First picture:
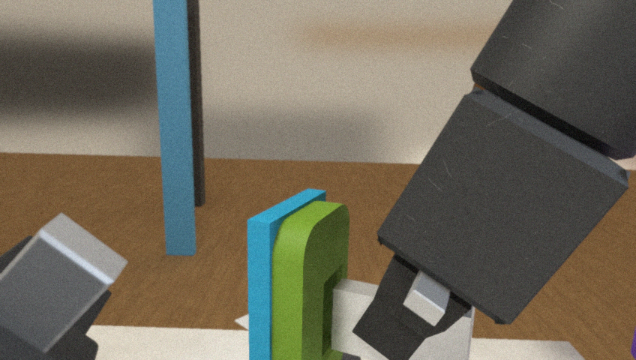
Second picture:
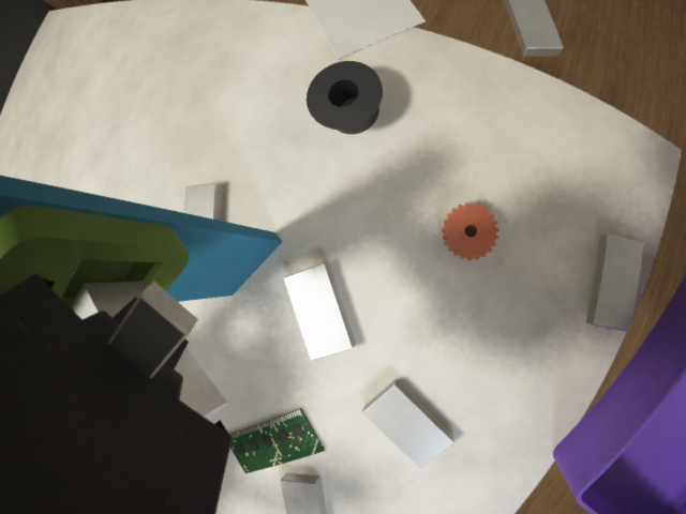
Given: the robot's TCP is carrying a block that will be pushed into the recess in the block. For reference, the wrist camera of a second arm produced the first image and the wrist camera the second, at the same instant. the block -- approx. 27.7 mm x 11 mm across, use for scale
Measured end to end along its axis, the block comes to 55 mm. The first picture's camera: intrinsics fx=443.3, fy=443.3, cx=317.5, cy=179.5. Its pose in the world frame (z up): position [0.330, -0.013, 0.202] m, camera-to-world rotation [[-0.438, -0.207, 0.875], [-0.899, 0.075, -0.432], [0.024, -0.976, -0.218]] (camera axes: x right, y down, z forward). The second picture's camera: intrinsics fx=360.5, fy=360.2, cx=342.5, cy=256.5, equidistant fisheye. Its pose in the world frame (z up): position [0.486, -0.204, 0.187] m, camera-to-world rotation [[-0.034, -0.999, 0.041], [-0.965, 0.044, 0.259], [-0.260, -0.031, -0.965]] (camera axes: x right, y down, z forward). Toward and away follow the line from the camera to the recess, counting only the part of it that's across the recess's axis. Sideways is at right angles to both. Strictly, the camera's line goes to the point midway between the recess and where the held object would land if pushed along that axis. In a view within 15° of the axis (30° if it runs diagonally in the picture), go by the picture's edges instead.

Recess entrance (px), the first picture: [332, 314]
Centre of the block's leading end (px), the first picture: [335, 312]
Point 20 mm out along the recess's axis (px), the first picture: [376, 325]
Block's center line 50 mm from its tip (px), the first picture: [456, 341]
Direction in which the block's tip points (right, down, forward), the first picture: [-0.92, -0.11, 0.37]
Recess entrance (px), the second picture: [112, 282]
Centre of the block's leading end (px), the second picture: [107, 291]
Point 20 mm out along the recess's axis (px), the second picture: [138, 328]
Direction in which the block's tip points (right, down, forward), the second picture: [-0.66, -0.72, 0.20]
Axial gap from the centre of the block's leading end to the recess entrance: 2.1 mm
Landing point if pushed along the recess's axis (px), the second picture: [105, 286]
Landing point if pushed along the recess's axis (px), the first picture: [330, 311]
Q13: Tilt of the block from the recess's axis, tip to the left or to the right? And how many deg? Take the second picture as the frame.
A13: 0°
